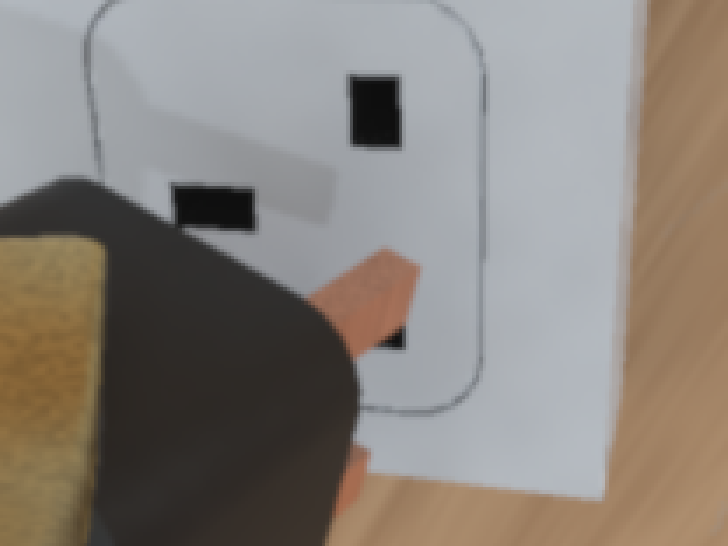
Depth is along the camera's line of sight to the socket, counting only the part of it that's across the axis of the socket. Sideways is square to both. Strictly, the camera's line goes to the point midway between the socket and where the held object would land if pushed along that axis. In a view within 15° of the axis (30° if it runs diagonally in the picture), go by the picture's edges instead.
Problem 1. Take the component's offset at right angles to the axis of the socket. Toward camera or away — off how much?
7 mm away from the camera.
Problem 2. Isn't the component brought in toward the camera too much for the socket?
No
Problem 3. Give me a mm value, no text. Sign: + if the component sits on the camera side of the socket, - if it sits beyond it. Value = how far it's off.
-7
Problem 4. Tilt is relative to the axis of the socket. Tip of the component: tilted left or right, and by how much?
Right by 18.1°
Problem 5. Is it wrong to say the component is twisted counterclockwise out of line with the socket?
Yes
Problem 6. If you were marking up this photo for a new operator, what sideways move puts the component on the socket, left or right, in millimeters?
Left, 7 mm
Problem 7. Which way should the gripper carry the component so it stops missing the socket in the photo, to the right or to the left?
It should carry it to the left.
